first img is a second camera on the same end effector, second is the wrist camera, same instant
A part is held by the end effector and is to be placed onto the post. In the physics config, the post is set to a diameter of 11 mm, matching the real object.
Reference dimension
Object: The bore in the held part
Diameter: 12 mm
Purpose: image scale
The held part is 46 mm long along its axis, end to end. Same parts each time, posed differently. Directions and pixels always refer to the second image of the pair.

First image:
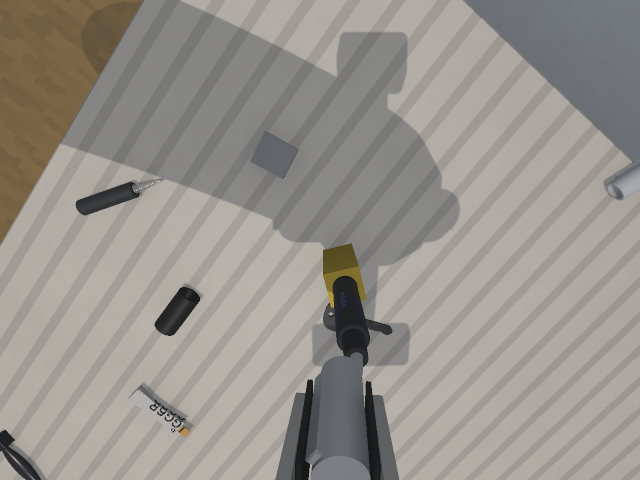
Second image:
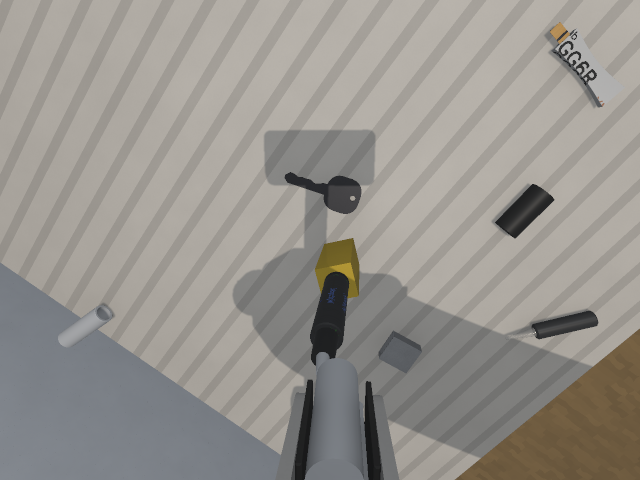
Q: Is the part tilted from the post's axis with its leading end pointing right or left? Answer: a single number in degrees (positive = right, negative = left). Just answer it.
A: -2.9
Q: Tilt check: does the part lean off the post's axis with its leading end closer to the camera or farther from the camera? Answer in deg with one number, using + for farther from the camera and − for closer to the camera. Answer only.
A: 1.3
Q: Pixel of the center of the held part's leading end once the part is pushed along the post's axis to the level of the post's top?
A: x=337, y=374
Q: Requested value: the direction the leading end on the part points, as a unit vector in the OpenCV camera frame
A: [0.04, -0.26, 0.97]

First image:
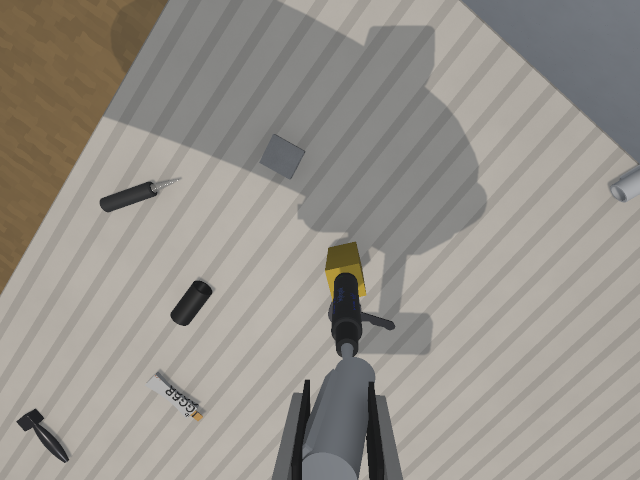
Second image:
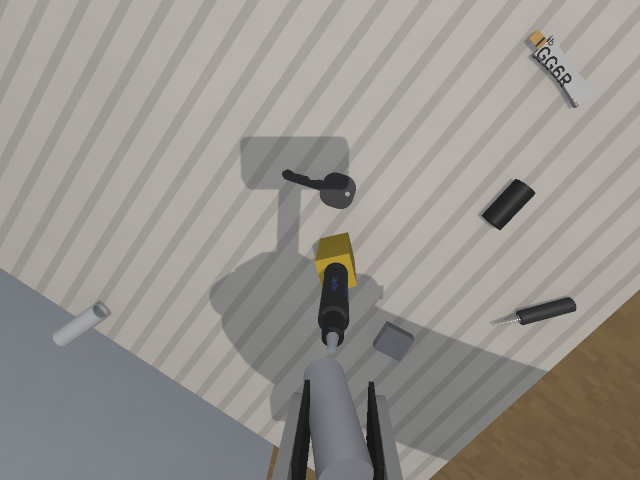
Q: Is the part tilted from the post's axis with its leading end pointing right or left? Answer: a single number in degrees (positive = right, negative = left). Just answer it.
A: -10.4
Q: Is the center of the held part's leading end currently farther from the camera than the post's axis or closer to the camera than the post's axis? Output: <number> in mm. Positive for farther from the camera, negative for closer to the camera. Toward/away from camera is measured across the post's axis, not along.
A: 3
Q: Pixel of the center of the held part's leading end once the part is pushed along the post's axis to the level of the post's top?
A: x=325, y=356
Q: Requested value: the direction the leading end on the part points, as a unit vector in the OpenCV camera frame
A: [-0.15, -0.26, 0.95]
